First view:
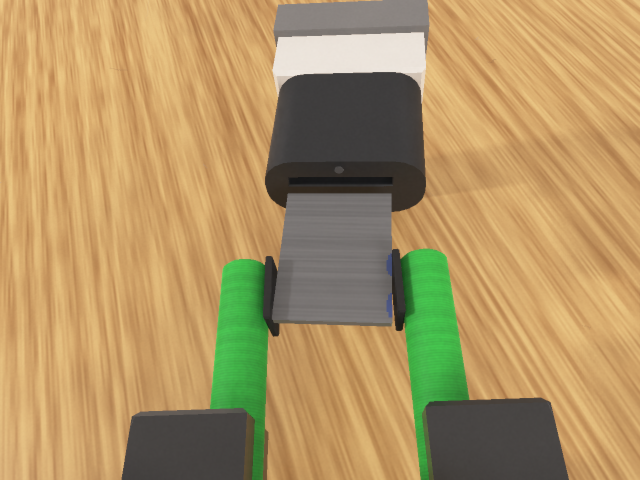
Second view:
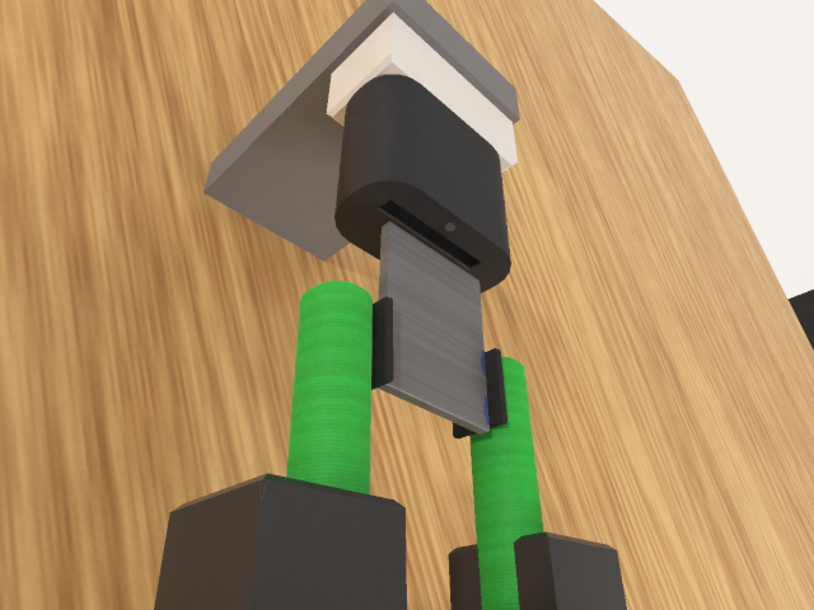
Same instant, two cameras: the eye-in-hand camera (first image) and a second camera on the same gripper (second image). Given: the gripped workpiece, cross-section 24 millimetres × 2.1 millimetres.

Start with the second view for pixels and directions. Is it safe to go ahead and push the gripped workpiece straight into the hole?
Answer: Yes. It's lined up and straight, so push it straight in.
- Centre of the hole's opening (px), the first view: (340, 181)
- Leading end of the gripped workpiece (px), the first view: (339, 195)
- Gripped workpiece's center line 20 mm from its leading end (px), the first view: (334, 270)
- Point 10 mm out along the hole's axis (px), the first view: (337, 216)
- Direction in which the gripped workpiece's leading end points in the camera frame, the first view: [0.07, -0.85, 0.53]
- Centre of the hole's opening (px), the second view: (432, 237)
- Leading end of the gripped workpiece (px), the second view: (433, 254)
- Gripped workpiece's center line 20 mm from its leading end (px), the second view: (434, 345)
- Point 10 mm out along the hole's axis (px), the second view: (433, 279)
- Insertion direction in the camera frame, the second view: [0.01, -0.82, 0.57]
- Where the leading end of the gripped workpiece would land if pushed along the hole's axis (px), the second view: (432, 237)
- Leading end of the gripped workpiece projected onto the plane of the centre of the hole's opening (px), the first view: (340, 181)
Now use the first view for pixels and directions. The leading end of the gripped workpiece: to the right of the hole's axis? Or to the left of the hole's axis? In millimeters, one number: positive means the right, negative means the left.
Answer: 0.0
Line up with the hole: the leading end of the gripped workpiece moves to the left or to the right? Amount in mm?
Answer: 0.0 mm
